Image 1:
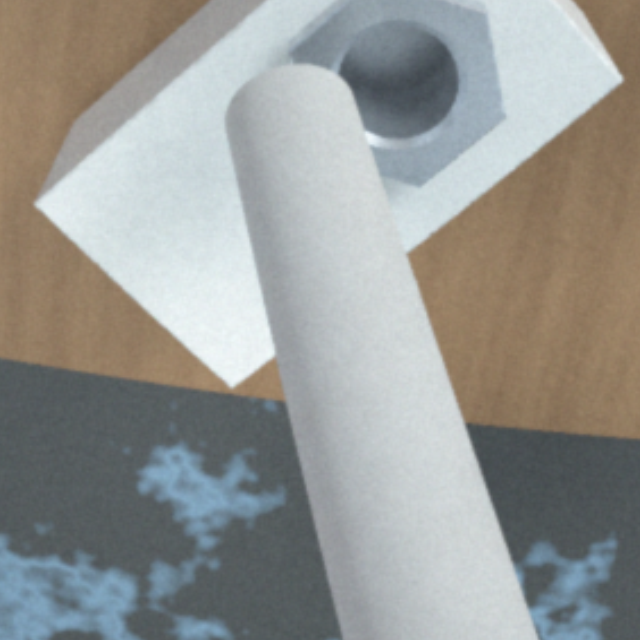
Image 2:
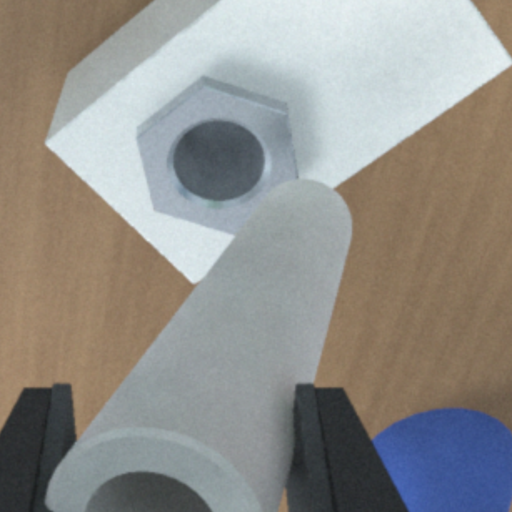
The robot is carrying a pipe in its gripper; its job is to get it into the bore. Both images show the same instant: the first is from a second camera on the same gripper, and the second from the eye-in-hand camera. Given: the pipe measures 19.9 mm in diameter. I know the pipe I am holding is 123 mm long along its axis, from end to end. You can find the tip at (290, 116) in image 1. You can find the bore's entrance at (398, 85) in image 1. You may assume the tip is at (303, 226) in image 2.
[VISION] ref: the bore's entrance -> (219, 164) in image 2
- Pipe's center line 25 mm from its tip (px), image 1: (322, 233)
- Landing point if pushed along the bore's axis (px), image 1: (294, 70)
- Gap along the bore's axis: 21 mm

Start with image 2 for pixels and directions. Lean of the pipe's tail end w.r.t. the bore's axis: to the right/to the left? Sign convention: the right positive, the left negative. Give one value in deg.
-9

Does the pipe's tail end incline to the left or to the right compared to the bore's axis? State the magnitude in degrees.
9° left

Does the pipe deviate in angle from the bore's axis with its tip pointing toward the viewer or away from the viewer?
Away
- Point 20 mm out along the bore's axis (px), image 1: (404, 130)
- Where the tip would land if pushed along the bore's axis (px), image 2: (296, 177)
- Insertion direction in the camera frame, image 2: [0.03, -0.58, 0.81]

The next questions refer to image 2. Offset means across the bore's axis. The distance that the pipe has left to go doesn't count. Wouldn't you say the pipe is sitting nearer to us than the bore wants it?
No

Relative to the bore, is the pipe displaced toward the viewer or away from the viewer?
Away from the viewer
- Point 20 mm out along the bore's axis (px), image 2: (219, 211)

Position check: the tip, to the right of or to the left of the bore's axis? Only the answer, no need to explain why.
Right

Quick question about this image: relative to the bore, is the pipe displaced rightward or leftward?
It's displaced rightward.
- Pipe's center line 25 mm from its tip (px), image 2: (289, 256)

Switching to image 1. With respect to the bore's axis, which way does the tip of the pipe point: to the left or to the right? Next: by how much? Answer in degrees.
11° left
